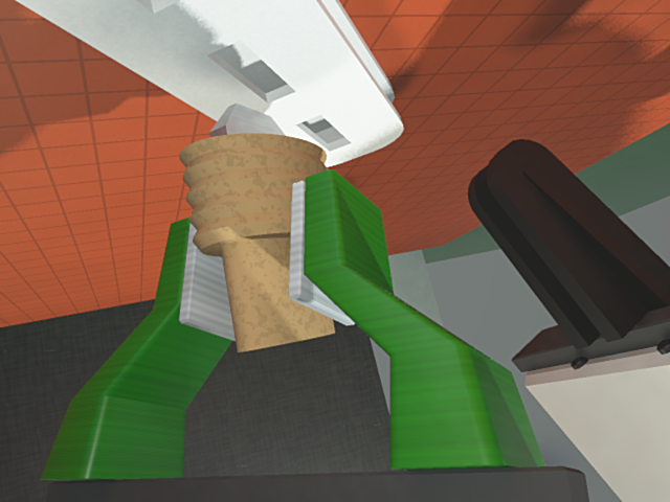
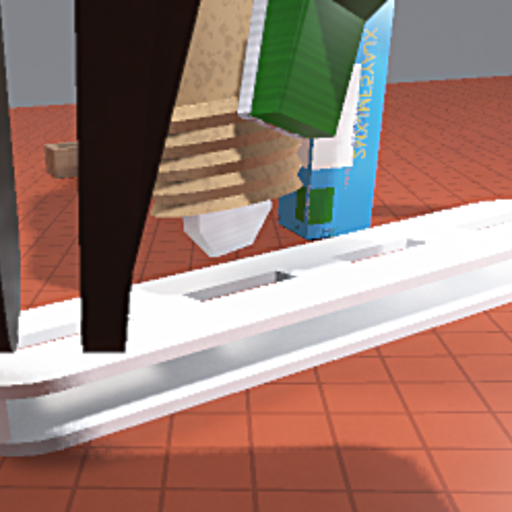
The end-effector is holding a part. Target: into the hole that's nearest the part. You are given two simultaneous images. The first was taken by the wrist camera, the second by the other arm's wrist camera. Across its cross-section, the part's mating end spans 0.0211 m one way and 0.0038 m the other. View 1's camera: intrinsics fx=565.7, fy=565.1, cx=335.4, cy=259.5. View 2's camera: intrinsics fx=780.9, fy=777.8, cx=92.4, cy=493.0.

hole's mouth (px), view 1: (255, 75)
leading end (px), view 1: (250, 111)
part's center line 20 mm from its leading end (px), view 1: (267, 212)
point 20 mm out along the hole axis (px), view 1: (279, 172)
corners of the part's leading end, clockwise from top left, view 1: (228, 106), (236, 102), (270, 116), (263, 119)
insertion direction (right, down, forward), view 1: [-0.24, -0.96, 0.17]
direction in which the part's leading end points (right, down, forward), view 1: [-0.18, -0.98, 0.11]
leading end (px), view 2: (230, 250)
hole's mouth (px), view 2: (240, 285)
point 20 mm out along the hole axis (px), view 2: (244, 175)
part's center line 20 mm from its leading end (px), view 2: (223, 137)
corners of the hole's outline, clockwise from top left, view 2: (180, 294), (275, 270), (299, 277), (202, 302)
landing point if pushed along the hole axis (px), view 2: (230, 283)
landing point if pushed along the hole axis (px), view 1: (243, 81)
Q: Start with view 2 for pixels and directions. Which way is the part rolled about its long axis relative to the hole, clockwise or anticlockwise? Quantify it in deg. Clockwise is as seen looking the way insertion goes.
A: 12° anticlockwise
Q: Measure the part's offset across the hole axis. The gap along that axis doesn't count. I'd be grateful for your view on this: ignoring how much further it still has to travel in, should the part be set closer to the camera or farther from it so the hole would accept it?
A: closer
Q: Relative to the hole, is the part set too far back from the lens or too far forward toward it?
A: Too far back from the lens, 2.1 mm.
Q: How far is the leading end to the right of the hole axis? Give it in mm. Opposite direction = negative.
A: -2.1
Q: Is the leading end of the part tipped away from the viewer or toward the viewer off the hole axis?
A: toward
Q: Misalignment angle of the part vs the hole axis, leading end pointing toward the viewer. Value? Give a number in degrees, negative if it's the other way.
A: 2
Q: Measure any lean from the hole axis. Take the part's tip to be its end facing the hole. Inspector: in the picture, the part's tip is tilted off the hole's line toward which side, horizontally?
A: Right
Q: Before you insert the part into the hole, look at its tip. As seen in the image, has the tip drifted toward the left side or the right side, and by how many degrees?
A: The right side, 5 degrees
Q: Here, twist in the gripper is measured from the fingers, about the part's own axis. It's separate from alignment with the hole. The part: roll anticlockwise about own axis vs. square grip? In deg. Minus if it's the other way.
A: 0
